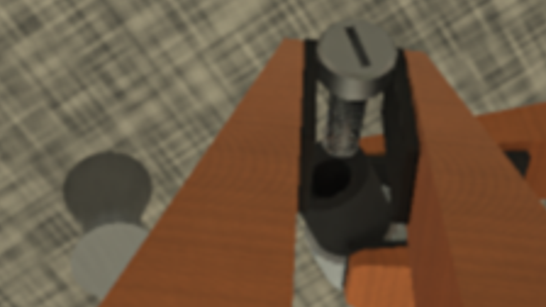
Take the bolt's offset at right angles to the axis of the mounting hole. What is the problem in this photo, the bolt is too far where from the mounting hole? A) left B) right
B
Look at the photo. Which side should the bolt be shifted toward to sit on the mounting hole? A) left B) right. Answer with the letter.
A
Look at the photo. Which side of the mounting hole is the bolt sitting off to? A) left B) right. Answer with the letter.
B
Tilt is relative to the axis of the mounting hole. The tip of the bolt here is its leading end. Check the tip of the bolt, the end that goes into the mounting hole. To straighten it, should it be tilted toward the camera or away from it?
Toward the camera
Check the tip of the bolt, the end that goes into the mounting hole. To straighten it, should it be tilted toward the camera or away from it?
Toward the camera
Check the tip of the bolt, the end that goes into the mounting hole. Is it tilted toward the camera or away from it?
Away from it
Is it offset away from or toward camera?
Away
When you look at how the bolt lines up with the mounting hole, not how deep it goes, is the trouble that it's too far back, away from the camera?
Yes
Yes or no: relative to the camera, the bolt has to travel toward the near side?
Yes
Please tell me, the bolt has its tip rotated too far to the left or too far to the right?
Too far to the left.
